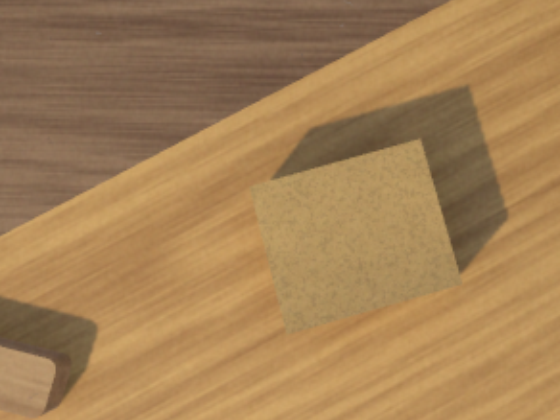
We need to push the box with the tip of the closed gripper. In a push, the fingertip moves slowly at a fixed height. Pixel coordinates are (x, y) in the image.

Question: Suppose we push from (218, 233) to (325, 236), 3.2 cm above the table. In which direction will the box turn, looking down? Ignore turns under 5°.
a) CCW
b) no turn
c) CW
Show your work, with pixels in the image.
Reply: In the image, it goes mostly right.
The center of mass is at (355, 235).
The push's line passes through the center of mass.
Pushing right, through the center of mass, slides it with almost no turn.
Answer: b
